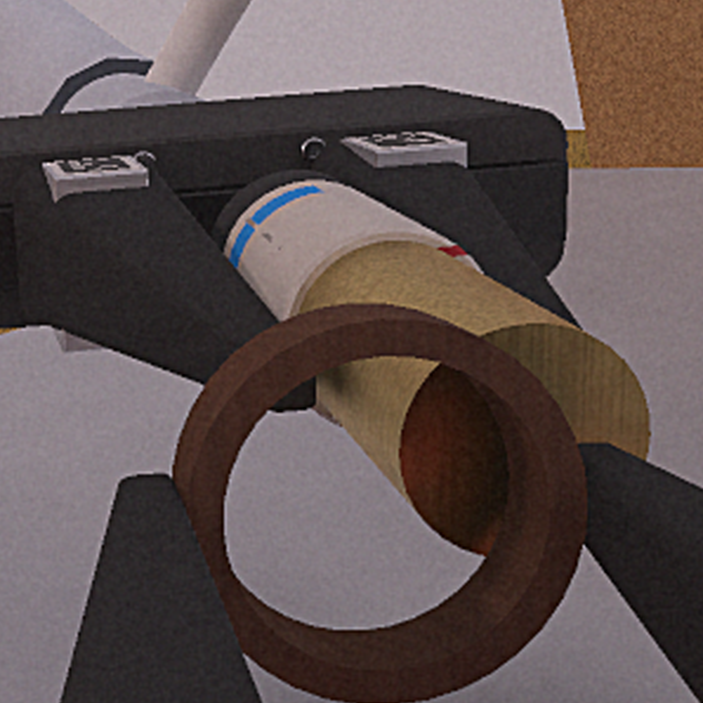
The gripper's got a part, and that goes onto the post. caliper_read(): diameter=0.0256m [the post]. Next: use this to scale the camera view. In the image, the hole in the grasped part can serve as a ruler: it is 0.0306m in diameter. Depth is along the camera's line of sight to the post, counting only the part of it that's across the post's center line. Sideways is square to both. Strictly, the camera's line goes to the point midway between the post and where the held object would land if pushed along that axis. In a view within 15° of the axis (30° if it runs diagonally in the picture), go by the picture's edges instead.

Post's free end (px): (524, 443)
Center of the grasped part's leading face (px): (357, 485)
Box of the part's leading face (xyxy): [171, 302, 542, 662]
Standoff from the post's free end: 1.8 mm
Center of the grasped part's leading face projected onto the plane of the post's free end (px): (351, 478)
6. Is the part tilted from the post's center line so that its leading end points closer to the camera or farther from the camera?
Farther
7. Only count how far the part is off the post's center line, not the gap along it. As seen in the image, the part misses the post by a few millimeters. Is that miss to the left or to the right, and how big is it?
To the left, 14.9 mm
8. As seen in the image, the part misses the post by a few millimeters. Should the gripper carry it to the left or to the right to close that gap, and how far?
To the right, 14.9 mm
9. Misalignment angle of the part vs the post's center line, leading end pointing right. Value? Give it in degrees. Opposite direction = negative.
-3.3
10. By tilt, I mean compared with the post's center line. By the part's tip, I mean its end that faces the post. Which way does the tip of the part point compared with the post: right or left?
Left
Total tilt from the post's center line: 5.1°
